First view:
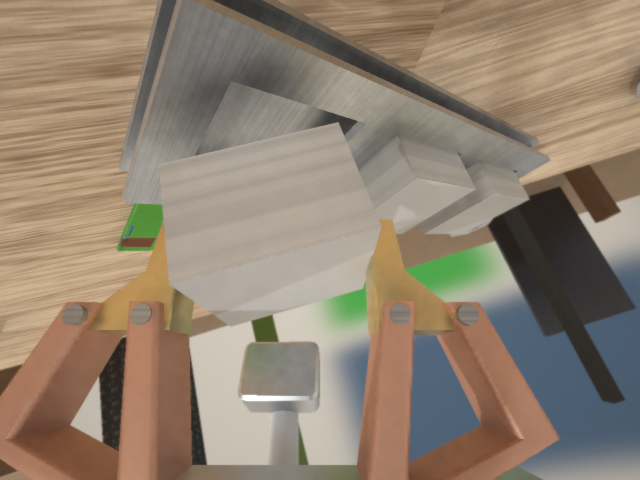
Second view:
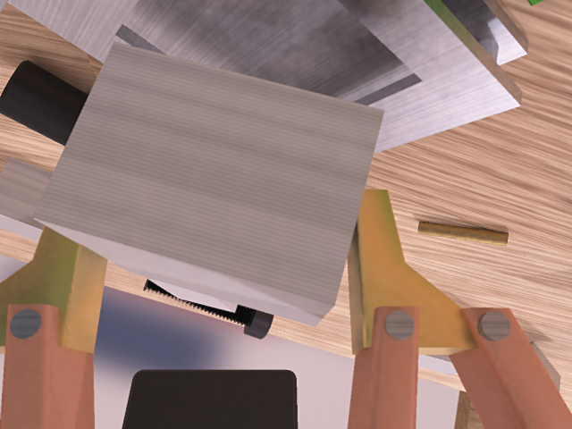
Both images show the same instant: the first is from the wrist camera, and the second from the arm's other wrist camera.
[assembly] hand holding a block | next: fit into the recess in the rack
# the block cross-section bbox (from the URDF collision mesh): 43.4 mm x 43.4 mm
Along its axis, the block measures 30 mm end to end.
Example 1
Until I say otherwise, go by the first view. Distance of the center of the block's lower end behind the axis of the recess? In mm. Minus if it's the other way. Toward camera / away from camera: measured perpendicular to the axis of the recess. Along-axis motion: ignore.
-4.8

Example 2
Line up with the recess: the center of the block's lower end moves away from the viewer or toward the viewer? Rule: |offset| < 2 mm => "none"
away

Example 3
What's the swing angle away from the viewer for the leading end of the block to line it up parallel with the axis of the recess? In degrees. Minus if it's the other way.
-5

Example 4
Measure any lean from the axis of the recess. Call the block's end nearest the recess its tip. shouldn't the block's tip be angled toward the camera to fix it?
yes
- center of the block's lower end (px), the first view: [266, 193]
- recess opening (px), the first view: [271, 156]
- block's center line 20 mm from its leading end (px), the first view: [282, 252]
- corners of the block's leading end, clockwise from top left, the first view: [158, 164], [338, 122], [335, 211], [217, 242]
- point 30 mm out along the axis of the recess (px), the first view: [294, 238]
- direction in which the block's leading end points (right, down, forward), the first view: [-0.28, -0.86, 0.42]
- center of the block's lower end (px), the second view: [254, 138]
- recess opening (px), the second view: [257, 56]
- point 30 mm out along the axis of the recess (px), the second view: [205, 185]
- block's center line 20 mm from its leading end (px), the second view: [222, 232]
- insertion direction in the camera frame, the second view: [0.29, -0.88, 0.37]
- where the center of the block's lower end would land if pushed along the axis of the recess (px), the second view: [277, 77]
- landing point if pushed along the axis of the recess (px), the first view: [255, 150]
